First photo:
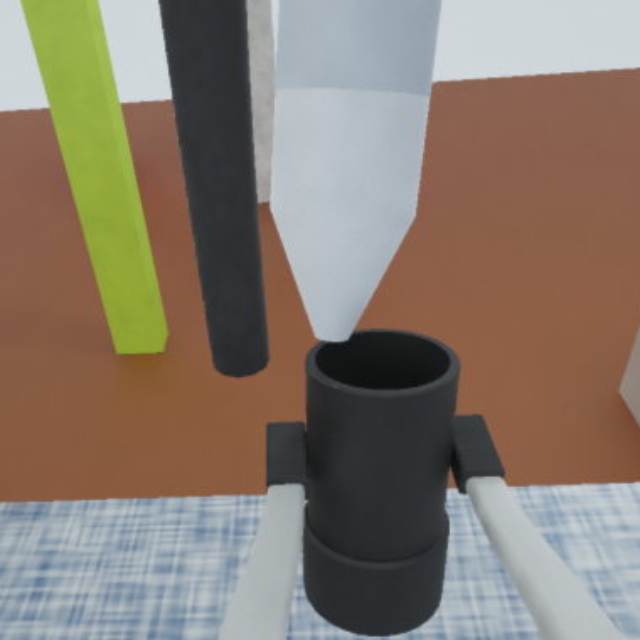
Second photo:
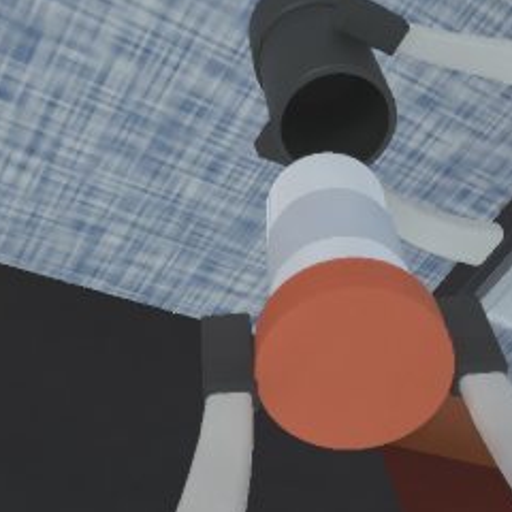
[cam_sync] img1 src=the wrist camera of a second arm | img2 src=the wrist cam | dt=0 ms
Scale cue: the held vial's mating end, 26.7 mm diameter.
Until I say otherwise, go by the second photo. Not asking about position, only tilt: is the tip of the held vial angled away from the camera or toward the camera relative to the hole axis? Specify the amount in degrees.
away, 9°
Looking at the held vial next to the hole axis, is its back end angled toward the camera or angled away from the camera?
toward
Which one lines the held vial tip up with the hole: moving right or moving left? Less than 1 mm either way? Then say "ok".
right
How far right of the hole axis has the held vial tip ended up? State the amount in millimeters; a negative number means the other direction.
-7
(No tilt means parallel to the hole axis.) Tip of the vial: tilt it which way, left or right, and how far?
2° to the left
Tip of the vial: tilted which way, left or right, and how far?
2° to the right
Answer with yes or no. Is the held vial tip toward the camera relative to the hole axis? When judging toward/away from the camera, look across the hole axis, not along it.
no
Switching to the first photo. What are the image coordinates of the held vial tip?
x=331, y=336
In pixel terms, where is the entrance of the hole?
x=381, y=358
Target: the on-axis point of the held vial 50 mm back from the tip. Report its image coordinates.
x=355, y=53
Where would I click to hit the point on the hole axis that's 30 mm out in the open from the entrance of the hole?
x=388, y=208
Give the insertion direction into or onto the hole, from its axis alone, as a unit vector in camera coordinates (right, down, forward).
[0.04, 0.87, 0.49]
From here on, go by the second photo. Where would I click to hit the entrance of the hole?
x=334, y=125
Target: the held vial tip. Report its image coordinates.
x=318, y=169
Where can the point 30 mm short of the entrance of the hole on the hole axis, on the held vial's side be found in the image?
x=355, y=188
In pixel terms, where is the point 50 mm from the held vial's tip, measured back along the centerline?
x=334, y=262
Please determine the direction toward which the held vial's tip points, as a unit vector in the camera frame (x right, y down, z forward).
[0.03, -0.53, 0.85]
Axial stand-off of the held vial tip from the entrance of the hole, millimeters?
5 mm
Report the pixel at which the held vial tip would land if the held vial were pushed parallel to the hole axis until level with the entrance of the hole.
x=315, y=158
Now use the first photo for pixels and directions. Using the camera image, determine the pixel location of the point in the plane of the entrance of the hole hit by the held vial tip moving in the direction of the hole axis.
x=331, y=361
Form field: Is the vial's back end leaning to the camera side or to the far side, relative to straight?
The back end leans 8° to the far side.
